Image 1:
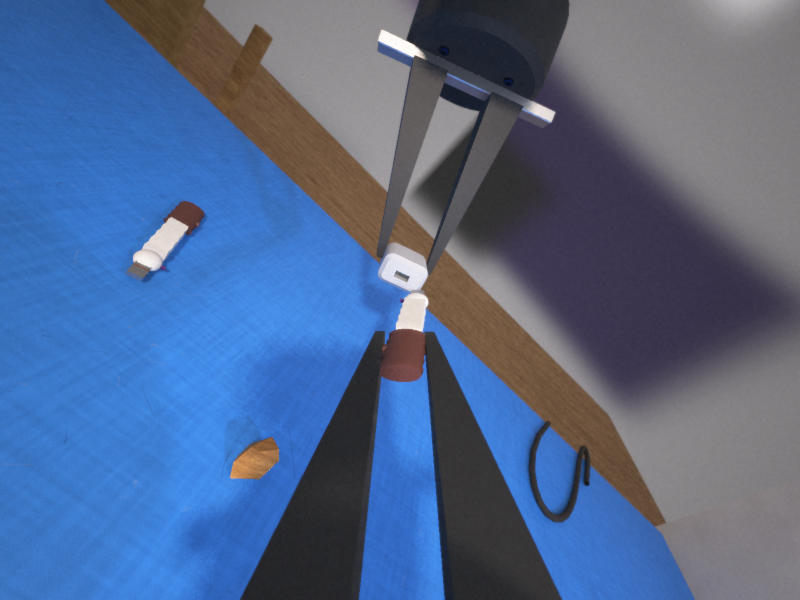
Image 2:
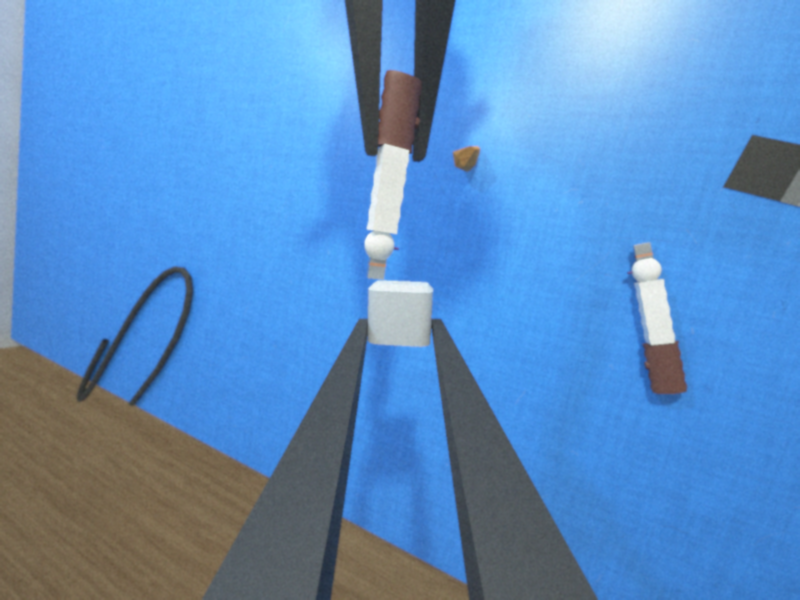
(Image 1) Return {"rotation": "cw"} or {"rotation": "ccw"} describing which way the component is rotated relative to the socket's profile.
{"rotation": "ccw"}

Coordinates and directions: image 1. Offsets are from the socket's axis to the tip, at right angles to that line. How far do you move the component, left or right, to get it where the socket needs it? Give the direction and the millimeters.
8 mm left

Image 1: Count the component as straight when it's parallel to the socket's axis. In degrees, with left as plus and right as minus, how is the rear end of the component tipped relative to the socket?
+6°

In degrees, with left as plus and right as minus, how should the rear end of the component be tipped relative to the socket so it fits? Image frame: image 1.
-6°

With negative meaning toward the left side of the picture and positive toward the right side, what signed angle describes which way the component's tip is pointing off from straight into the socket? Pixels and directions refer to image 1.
+6°

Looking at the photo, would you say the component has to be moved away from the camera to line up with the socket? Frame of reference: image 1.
No

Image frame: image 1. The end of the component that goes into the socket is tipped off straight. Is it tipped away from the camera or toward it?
away

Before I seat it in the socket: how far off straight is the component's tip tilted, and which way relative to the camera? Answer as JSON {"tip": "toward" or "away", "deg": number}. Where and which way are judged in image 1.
{"tip": "away", "deg": 4}

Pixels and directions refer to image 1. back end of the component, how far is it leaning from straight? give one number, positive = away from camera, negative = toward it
-4°
